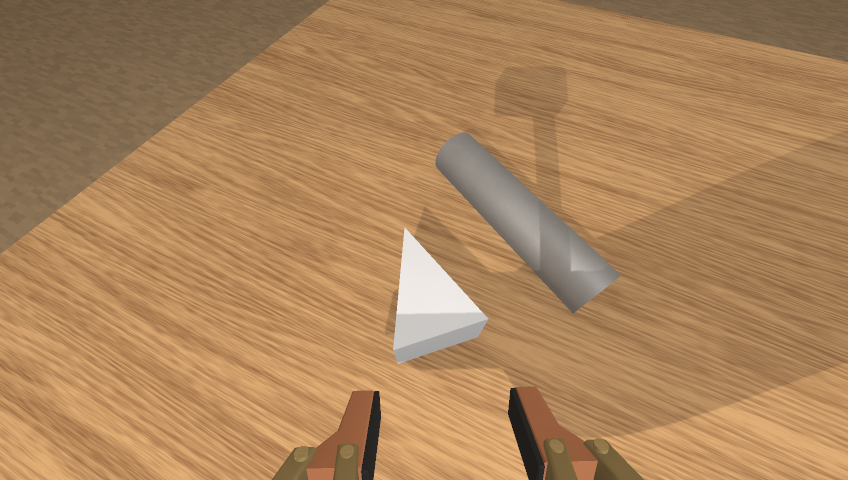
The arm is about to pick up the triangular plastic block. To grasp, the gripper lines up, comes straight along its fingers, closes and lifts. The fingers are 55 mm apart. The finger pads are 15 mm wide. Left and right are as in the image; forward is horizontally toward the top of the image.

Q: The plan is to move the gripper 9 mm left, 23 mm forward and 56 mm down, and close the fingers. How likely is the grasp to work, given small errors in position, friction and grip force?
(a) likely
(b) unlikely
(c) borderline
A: c

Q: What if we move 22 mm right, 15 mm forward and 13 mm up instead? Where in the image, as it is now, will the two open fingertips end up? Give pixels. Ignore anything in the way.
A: (432, 360) and (563, 357)
